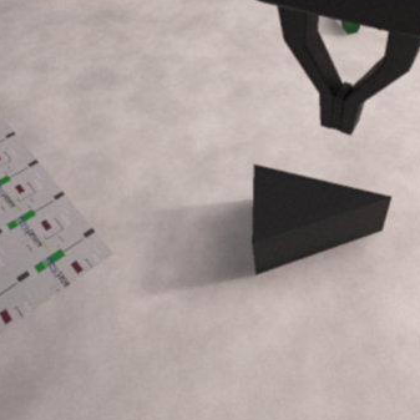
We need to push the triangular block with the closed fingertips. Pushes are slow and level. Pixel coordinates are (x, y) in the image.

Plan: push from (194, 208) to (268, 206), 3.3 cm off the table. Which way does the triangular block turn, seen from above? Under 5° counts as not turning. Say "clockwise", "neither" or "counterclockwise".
neither
